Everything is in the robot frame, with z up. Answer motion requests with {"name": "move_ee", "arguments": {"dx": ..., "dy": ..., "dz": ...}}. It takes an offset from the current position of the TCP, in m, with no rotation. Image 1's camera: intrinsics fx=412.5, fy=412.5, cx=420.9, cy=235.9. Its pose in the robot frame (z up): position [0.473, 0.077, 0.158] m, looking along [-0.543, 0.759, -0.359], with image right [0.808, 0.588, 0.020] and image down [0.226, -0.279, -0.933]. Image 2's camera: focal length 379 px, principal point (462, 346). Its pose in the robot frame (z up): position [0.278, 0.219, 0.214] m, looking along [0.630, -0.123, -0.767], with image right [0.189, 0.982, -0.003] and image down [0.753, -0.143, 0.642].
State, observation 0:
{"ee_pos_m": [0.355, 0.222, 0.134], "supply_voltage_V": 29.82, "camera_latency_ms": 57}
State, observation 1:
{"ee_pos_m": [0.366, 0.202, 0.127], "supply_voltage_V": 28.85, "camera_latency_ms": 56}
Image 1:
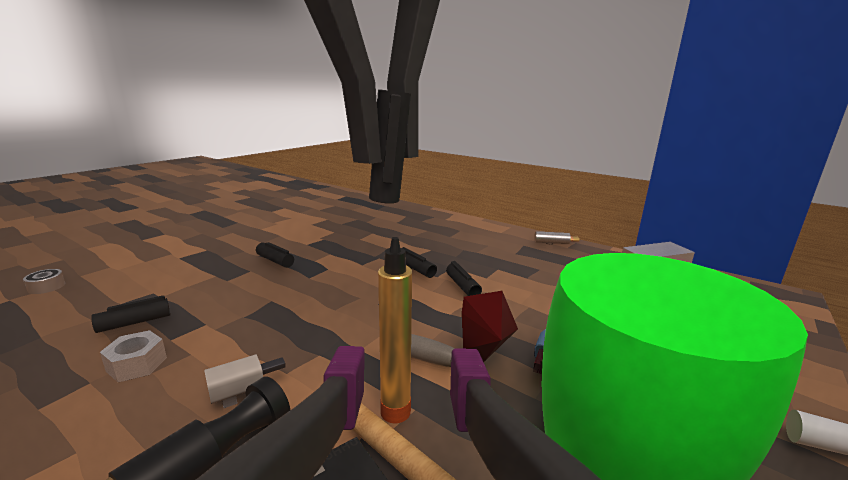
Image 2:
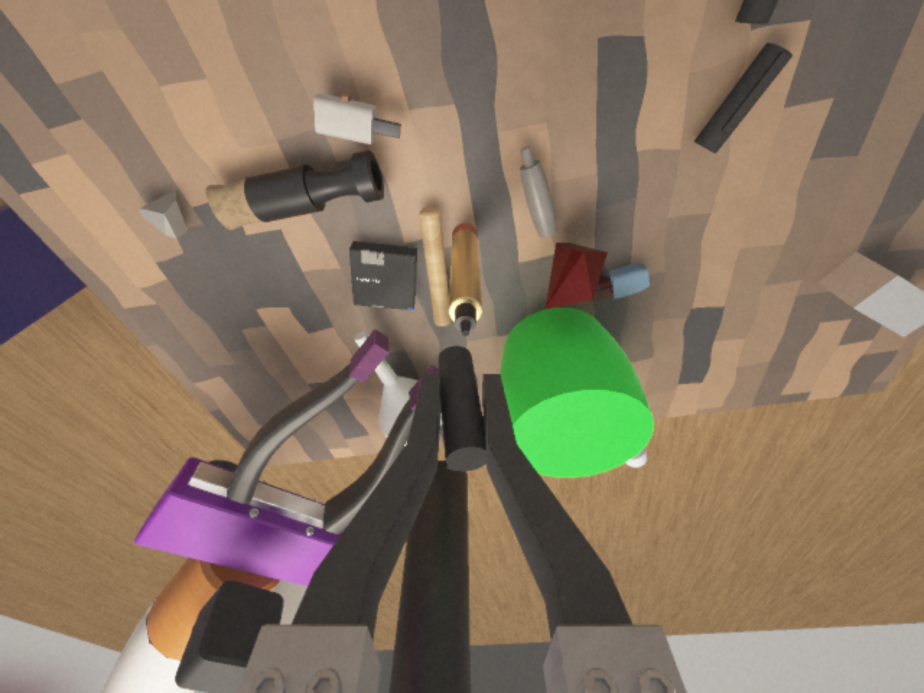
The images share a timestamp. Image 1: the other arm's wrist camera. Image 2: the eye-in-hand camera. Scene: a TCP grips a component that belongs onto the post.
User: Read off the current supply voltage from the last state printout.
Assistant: 28.85 V
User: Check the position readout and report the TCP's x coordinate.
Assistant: 0.366 m
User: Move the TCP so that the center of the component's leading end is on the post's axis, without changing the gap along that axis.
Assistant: {"name": "move_ee", "arguments": {"dx": 0.003, "dy": 0.004, "dz": 0.000}}
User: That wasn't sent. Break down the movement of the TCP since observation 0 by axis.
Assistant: [0.011, -0.020, -0.007]
